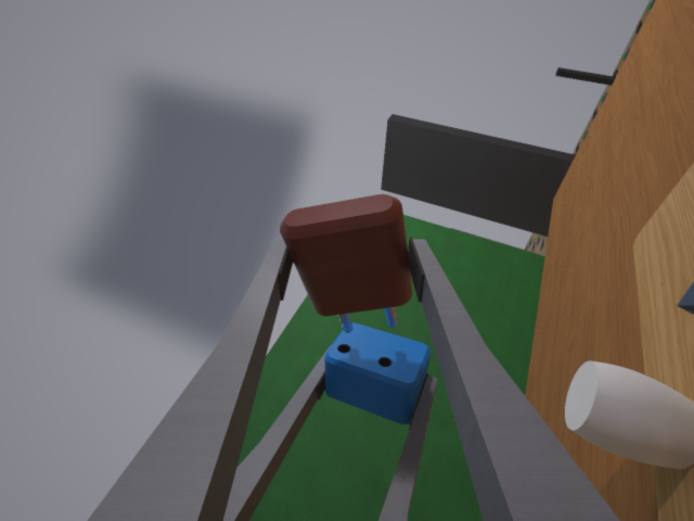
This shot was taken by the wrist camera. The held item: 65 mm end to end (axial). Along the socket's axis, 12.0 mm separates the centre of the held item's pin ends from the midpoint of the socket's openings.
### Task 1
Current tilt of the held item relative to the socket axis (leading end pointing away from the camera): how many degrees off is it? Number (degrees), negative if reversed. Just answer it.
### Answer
+19
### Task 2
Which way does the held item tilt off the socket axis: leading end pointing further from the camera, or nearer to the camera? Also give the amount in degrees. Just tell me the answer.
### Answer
Further, 19°
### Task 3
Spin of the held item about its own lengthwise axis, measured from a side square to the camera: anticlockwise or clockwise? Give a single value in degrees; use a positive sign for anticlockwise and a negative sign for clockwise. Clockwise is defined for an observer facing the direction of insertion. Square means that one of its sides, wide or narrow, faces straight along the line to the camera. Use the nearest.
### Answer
-9
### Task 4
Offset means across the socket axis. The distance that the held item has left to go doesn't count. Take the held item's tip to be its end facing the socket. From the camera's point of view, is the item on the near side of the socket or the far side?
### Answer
The far side.
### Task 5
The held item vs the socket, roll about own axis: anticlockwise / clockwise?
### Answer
Anticlockwise
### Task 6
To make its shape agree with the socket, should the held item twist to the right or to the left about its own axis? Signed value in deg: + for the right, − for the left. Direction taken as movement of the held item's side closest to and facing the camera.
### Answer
-25
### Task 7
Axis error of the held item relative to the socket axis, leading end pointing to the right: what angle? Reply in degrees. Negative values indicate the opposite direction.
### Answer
+10
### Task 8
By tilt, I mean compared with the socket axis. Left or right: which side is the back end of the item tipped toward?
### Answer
Left
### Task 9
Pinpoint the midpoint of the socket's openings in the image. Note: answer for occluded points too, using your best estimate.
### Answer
[364, 355]
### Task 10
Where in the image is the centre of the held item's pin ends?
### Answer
[370, 326]
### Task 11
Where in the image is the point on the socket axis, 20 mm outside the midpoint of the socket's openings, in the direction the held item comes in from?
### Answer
[365, 317]
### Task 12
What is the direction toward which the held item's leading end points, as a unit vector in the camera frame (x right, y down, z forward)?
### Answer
[0.20, 0.67, 0.72]
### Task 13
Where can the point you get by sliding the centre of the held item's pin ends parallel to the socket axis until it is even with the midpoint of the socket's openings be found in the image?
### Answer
[369, 348]
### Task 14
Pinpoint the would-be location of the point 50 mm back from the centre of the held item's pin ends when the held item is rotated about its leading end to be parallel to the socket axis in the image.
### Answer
[376, 216]
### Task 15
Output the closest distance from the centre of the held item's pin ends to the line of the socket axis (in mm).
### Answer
5.0 mm
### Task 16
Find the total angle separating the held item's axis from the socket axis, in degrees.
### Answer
22°
